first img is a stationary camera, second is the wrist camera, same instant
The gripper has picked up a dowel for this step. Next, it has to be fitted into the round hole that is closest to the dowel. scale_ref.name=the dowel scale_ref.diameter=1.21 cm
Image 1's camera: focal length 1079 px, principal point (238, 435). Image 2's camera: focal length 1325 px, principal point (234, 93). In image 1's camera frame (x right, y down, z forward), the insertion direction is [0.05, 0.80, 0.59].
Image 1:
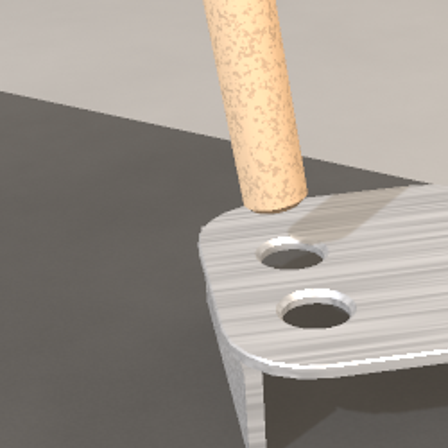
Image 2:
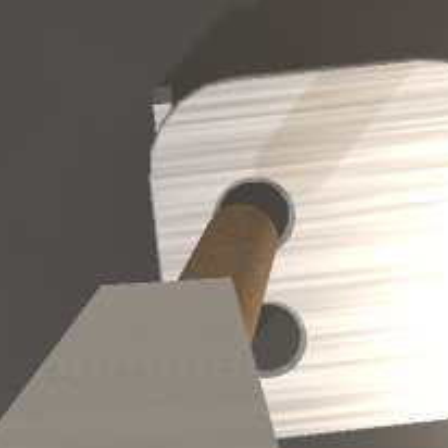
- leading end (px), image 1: (276, 203)
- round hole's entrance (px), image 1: (292, 252)
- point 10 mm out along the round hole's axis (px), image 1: (290, 204)
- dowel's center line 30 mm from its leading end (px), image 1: (246, 40)
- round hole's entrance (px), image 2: (254, 217)
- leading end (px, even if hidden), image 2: (241, 238)
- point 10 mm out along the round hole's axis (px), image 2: (257, 232)
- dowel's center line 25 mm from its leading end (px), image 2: (227, 274)
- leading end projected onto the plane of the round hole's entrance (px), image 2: (238, 221)
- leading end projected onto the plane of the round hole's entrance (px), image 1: (278, 255)
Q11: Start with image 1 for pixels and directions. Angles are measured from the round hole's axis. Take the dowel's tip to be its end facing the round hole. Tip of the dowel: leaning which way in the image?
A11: Right
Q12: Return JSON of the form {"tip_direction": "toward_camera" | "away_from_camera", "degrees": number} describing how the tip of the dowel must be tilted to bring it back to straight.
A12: {"tip_direction": "away_from_camera", "degrees": 3}
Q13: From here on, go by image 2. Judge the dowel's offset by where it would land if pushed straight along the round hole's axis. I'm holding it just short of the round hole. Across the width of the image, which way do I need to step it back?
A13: To the right.
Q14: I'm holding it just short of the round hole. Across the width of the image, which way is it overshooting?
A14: To the left.
